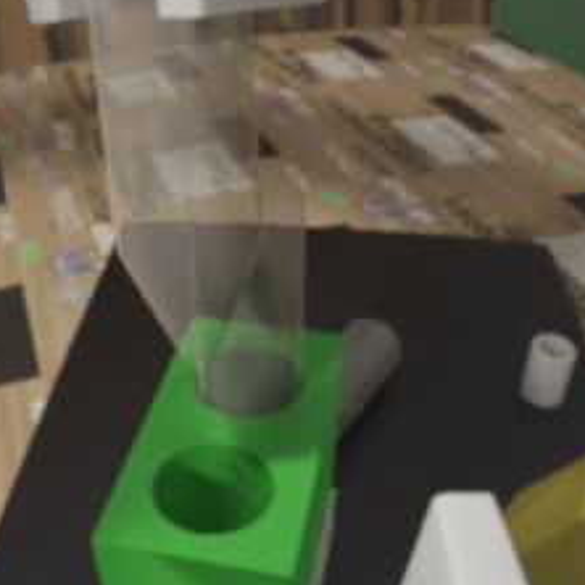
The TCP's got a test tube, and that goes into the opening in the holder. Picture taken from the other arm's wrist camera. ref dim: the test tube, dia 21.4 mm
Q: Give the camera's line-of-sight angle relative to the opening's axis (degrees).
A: 43°

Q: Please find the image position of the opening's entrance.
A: (213, 487)

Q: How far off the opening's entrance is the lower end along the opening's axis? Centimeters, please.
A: 3.16 cm

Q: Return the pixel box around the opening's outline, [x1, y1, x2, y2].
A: [151, 443, 275, 535]

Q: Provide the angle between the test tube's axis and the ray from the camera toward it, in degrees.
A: 62°

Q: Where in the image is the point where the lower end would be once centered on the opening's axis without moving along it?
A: (206, 352)

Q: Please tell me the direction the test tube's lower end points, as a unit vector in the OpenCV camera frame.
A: [0.08, 0.82, 0.57]

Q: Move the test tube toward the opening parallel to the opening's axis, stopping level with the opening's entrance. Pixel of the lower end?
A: (208, 490)

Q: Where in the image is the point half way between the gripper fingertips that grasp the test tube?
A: (170, 8)

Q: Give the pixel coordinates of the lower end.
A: (200, 355)

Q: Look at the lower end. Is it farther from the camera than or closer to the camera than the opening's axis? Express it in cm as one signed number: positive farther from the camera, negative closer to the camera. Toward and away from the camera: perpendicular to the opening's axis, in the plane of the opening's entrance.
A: -0.08

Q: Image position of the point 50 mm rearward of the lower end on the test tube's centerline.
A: (170, 34)

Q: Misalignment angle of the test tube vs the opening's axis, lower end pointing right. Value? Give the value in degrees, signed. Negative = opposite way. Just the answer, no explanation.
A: 2

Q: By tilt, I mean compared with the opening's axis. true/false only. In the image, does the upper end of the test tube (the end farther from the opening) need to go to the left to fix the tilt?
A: false

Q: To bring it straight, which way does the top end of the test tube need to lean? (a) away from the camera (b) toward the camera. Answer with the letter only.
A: b

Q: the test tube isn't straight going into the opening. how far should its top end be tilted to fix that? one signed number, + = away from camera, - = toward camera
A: -10°
